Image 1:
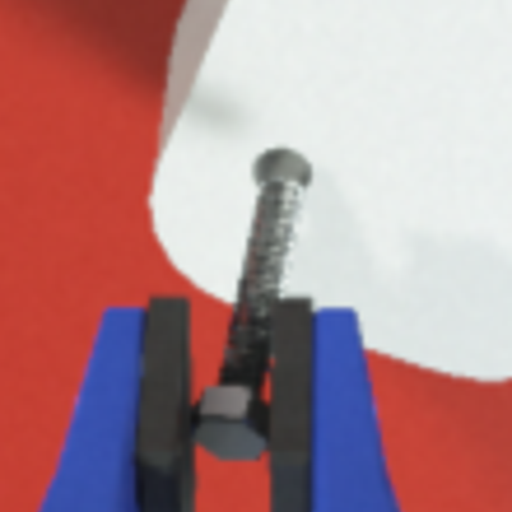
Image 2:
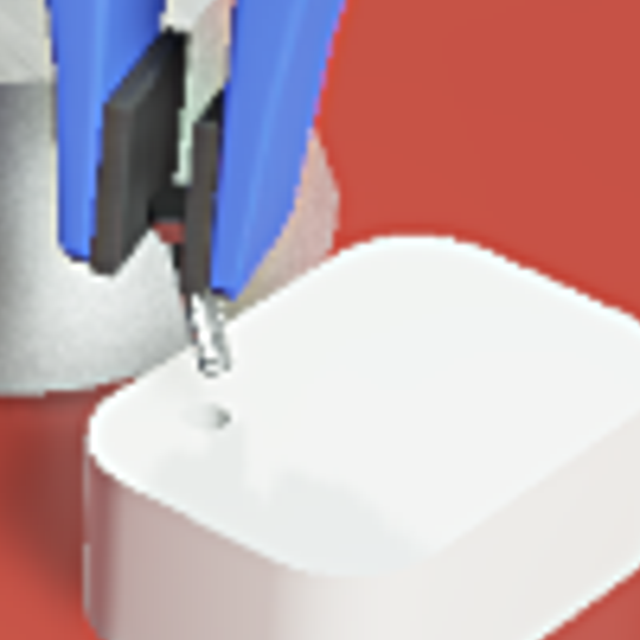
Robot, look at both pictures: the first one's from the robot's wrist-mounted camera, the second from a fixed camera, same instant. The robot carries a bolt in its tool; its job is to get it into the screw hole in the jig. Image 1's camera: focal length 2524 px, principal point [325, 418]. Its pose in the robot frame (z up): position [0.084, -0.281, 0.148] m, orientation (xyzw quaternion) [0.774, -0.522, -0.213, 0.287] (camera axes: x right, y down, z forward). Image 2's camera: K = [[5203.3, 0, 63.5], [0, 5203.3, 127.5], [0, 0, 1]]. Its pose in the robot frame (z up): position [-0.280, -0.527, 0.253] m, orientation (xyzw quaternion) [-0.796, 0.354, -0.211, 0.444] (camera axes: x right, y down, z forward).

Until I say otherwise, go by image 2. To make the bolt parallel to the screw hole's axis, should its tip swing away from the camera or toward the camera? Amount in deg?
Toward, 13°
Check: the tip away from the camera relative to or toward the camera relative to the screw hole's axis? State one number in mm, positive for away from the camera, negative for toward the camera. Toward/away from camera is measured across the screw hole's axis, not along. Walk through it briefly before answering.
Image 2: tip at [216, 366], screw hole at [206, 416]
Image 1: tip at [281, 190], screw hole at [281, 172]
Let g be the gap along the axis, d the offset away from image 2's camera, and s the offset to the right in image 2
s ≈ 0.6 mm
In image 2 it looks 4.1 mm out along the axis: 0.83 g + 0.56 d = 4.1
In image 1 it looks 1.1 mm out along the axis: 0.59 g - 0.75 d - 0.29 s = 1.1
Solving: g = 4.0 mm, d = 1.4 mm
Final answer: 1.4
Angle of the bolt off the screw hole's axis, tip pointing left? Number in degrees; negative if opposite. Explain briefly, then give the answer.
Tip at [216, 366]
10 mm back along its center line: [195, 279]
If it were straight, that would be at [221, 261]
The difference has a component of 25.0 px left
At about 12.6 px/mm, that's 25.0 / 12.6 = 2.0 mm
Its back end leans asin(2.0 / 10) = 12° that way, so its tip points right
Final answer: -12
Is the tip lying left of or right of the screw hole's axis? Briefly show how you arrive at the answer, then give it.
Tip at [216, 366], screw hole at [206, 416]
Gap along the axis ≈ 4.0 mm
Pushed straight in, it lands at [214, 407]
Its miss has a component of 8.0 px right
Scale that way ≈ 12.38 px/mm
Offset = 8.0 / 12.38 = 0.6 mm
Final answer: Right
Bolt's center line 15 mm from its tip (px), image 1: [240, 388]
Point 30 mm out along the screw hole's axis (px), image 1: [257, 493]
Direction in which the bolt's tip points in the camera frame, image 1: [0.16, -0.83, 0.53]
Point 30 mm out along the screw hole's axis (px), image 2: [220, 97]
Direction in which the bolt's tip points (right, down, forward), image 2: [0.19, 0.72, 0.67]
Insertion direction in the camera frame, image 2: [-0.02, 0.86, 0.52]
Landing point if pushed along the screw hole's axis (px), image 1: [284, 153]
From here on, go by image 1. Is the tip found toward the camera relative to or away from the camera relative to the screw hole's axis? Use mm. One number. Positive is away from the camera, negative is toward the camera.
-1.5
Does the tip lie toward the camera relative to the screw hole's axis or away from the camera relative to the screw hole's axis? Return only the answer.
Toward
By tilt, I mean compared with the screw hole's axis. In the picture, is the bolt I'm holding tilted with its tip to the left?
No
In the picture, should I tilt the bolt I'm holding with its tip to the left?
Yes
